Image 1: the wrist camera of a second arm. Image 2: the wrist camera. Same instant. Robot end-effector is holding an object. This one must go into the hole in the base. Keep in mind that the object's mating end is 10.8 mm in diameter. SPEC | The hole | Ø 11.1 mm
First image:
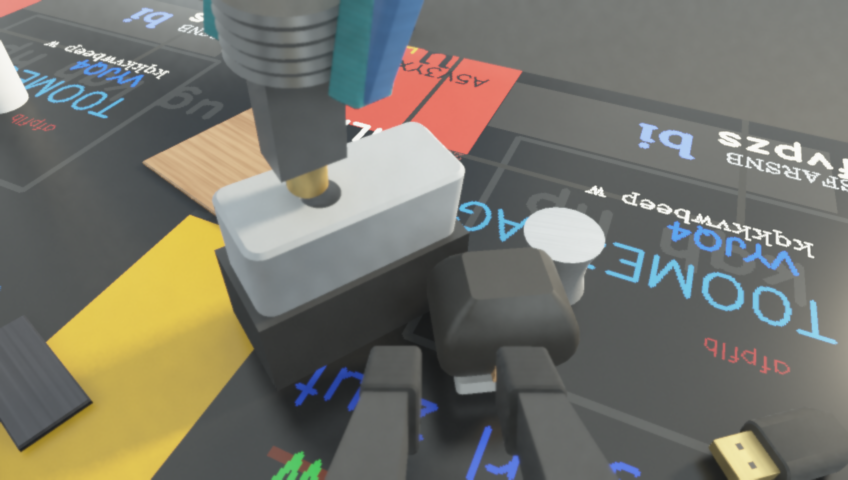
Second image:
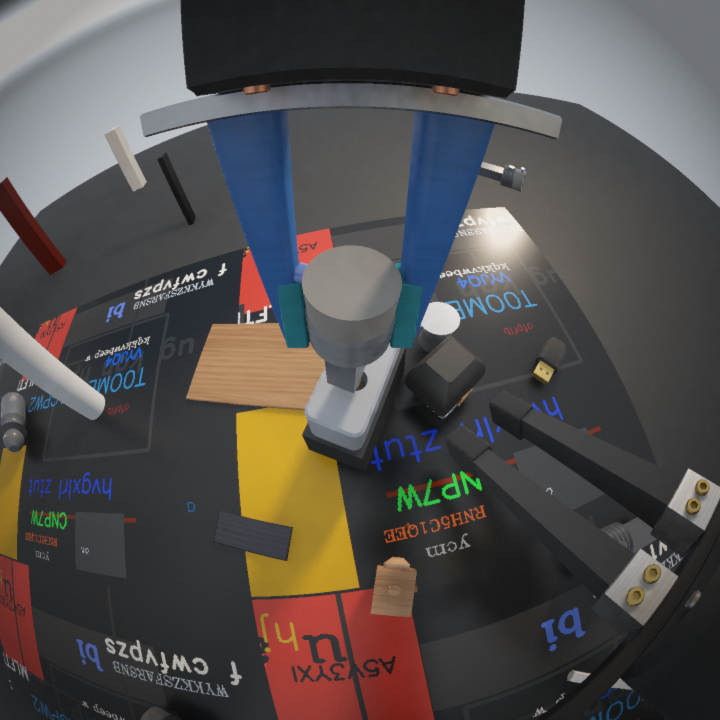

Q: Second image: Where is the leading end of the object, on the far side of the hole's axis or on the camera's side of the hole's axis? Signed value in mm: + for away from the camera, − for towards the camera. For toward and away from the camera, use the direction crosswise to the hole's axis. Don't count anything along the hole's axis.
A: -1.2
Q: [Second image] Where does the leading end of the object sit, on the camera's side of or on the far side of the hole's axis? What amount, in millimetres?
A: camera's side, 1.2 mm
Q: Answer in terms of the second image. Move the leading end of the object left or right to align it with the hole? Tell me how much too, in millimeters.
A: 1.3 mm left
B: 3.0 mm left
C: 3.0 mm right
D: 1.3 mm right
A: C
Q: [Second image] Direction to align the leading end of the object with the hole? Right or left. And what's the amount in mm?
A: right, 3.0 mm
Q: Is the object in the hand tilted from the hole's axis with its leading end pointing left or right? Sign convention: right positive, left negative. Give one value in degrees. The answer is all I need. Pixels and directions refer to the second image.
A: -1
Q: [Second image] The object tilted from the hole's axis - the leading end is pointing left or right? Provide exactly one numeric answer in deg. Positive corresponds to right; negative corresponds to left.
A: -1
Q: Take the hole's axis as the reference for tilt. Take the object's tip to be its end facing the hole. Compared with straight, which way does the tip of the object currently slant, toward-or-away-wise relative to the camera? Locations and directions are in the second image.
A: Away from the camera
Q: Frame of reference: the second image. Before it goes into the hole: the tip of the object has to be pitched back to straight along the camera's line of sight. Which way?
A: Toward the lens
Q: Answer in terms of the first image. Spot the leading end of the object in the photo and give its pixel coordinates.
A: [307, 183]
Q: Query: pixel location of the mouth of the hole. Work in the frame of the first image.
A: [320, 193]
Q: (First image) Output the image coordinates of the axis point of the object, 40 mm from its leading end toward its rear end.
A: [291, 46]
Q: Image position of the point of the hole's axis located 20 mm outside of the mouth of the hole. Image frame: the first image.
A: [315, 132]
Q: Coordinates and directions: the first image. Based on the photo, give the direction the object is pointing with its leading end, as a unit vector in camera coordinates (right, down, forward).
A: [-0.08, 0.62, 0.78]
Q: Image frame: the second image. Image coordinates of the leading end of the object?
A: [348, 379]
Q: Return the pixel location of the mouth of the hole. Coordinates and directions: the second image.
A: [355, 379]
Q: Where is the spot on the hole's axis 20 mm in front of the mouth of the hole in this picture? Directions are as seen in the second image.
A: [356, 357]
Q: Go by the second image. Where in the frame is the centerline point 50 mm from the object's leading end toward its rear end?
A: [350, 312]
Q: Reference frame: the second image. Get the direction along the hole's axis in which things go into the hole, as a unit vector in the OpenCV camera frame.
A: [-0.02, 0.48, 0.87]
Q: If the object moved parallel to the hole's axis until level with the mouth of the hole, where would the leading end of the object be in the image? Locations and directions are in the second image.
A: [348, 382]
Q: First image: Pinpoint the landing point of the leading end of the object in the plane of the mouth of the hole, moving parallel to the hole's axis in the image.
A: [308, 190]
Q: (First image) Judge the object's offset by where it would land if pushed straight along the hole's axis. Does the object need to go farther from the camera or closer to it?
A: Closer to the camera, by 1.3 mm.
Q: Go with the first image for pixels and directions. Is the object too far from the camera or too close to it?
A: Too far from the camera, by 1.3 mm.
